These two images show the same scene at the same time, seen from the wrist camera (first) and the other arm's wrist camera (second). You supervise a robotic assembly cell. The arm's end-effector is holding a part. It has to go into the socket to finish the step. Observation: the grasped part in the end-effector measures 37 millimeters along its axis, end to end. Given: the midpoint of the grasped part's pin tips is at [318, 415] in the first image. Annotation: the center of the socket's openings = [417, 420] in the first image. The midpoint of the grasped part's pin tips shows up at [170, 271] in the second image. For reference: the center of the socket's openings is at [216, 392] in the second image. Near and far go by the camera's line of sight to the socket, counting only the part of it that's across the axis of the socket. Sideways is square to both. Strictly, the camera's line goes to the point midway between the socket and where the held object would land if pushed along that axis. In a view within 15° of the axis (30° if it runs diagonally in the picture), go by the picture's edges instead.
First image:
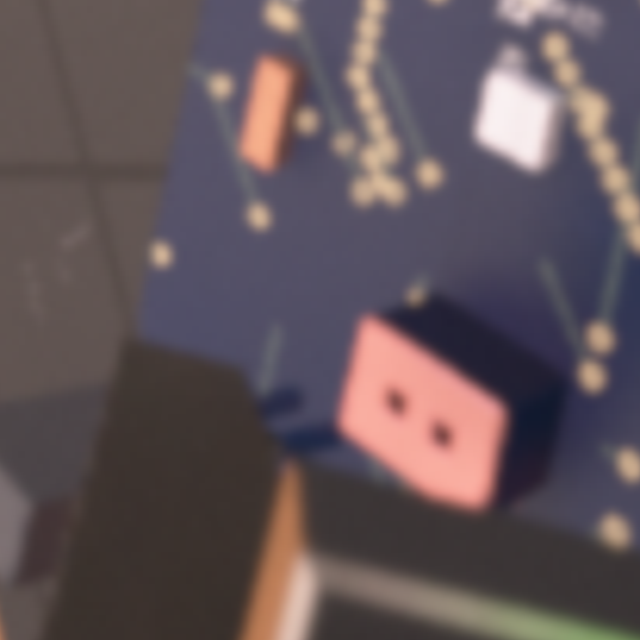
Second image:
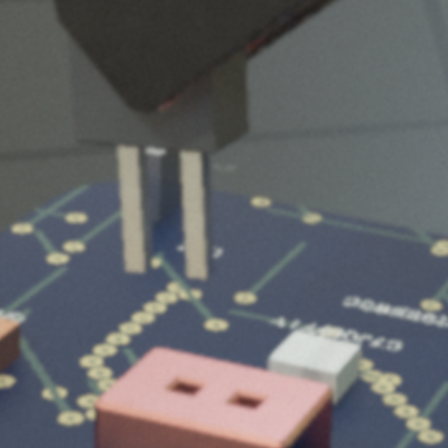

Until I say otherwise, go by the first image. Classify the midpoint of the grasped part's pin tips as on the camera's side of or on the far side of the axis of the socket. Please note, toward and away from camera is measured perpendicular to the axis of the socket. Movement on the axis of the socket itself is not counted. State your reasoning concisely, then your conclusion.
The first image: tip at [318, 415], socket at [417, 420]
The second image: tip at [170, 271], socket at [216, 392]
Let g be the gap along the axis, d the offset away from the first image's camera, and s the offset downward in the first image
s ≈ -3.6 mm
In the first image it looks 7.7 mm out along the axis: 0.65 g + 0.76 d + 0.01 s = 7.7
In the second image it looks 9.1 mm out along the axis: 0.88 g - 0.19 d - 0.43 s = 9.1
Solving: g = 9.1 mm, d = 2.4 mm
Answer: far side
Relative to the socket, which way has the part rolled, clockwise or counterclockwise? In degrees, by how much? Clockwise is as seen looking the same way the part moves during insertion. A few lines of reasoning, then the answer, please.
Across its tip, its midline runs from [316, 423] to [320, 406]
Matched to the socket, that would run from [316, 423] to [320, 406]
So it's rolled about 0°
Answer: 0°
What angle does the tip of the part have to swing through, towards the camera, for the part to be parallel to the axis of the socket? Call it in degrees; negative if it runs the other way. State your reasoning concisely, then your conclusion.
If it were straight, the part would be seen about 43° from end-on
It's seen about 45° from end-on
Its back end leans 45 - 43 = 2° away from the camera, so its tip points towards the camera
Answer: -2
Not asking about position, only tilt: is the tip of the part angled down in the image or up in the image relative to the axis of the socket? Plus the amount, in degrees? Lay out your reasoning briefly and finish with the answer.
Tip at [318, 415]
30 mm back along its center line: [47, 481]
If it were straight, that would be at [67, 530]
The difference has a component of 53.9 px up in the image
At about 15.35 px/mm, that's 53.9 / 15.35 = 3.5 mm
Its back end leans asin(3.5 / 30) = 7° that way, so its tip points down in the image
Answer: 7° down
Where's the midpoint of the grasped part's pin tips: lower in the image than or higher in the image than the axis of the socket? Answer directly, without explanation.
higher
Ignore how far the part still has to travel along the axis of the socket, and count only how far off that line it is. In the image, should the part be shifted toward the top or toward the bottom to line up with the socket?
Toward the bottom
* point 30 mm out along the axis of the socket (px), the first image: [188, 533]
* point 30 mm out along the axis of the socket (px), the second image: [228, 16]
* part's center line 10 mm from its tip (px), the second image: [163, 143]
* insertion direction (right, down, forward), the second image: [-0.09, 0.91, 0.40]
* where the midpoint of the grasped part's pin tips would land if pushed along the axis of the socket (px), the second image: [168, 377]
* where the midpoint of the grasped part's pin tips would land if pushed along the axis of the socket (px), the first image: [380, 386]
